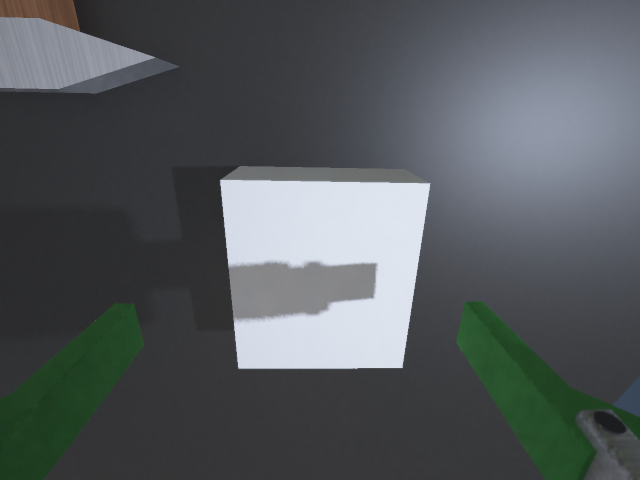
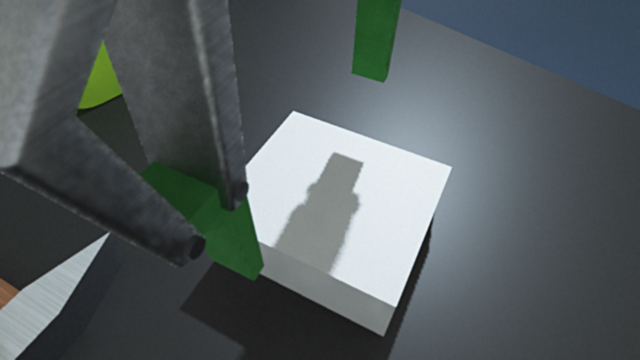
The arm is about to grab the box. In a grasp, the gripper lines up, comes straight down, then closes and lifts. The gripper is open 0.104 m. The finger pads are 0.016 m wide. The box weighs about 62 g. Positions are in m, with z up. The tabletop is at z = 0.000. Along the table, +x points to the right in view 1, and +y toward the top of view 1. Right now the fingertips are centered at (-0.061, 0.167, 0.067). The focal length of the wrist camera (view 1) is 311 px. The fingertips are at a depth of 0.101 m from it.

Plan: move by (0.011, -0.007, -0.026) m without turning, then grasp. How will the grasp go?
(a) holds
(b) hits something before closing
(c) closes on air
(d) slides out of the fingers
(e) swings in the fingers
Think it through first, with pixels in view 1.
Open fingertips: (202, 299) and (455, 298)
Their height above the table: 0.042 m
Way in: clear.
Between the pads: nothing. They close 0.007 m short of it.
Answer: c

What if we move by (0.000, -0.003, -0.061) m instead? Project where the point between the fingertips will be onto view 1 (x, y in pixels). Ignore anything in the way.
(305, 253)
